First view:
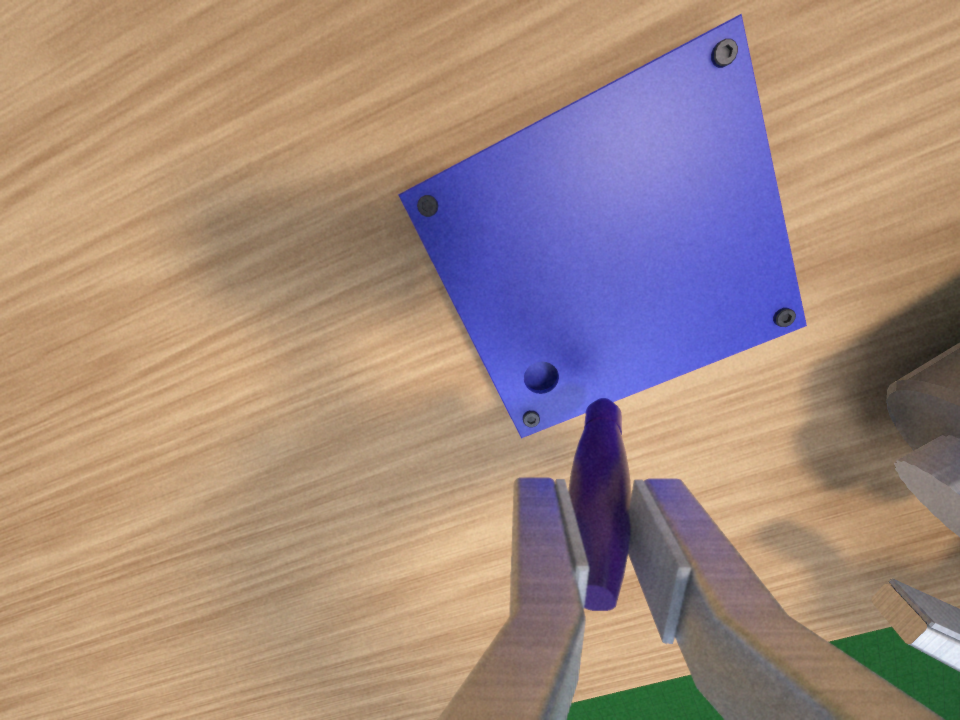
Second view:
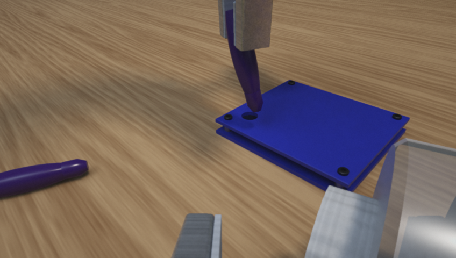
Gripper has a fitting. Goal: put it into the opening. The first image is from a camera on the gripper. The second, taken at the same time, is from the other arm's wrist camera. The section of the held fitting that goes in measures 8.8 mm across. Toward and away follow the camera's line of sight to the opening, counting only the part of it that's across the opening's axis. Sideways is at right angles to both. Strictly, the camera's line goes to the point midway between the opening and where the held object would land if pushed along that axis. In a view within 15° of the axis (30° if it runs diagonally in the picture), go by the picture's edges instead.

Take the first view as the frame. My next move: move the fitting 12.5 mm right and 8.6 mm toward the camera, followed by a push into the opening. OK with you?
Not yet. That move goes the wrong way. Swing the fitting's rear end 17° right, pivoting on its tip. Move the fitting 12.5 mm left and 8.6 mm toward the camera. Then push it straight in.
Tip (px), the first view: (603, 405)
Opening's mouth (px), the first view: (541, 377)
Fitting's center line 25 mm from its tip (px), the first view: (600, 473)
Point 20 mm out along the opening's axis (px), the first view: (551, 411)
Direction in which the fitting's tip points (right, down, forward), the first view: [0.27, -0.49, 0.83]
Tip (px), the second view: (256, 110)
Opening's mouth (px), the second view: (249, 115)
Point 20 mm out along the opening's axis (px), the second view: (250, 85)
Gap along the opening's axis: 11.8 mm
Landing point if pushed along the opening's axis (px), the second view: (256, 129)
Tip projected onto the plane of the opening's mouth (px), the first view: (593, 386)
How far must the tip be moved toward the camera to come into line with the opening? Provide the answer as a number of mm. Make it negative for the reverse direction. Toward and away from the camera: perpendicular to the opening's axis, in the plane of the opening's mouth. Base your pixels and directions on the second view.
-14.6
